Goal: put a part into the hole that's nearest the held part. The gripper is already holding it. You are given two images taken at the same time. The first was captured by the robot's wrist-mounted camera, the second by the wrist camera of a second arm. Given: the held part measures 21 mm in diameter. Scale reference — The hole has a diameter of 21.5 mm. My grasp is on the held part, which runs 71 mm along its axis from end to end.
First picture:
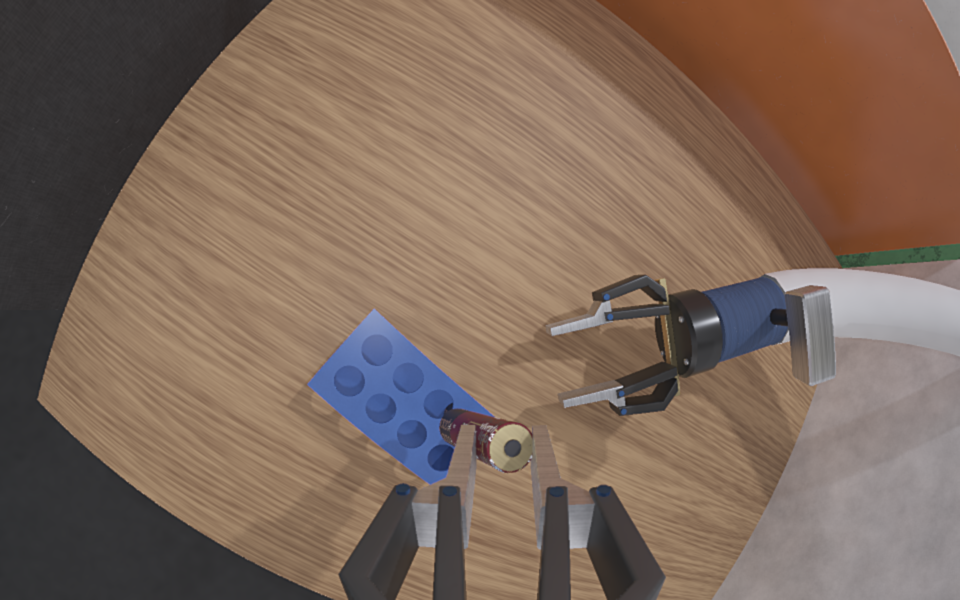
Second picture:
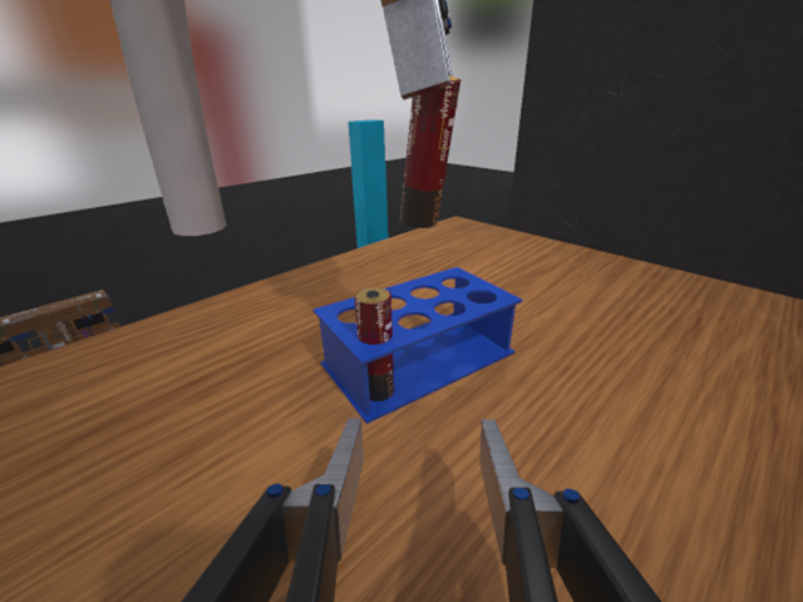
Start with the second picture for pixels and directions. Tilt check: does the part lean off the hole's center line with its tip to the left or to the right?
Left
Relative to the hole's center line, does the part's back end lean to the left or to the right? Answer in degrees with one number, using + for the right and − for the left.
7
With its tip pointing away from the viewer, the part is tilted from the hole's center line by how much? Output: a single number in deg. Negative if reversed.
8
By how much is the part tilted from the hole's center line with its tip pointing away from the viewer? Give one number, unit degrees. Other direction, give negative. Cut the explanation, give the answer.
8
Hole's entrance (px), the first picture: (438, 404)
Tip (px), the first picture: (457, 426)
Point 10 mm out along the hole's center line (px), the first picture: (441, 407)
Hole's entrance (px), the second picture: (414, 320)
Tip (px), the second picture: (418, 220)
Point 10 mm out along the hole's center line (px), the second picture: (414, 306)
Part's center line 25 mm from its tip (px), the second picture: (424, 175)
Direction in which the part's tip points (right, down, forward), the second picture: [-0.11, 0.80, 0.59]
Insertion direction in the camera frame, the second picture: [0.01, 0.88, 0.47]
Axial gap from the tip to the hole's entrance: 65 mm
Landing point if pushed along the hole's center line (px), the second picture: (418, 320)
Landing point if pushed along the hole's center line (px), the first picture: (438, 401)
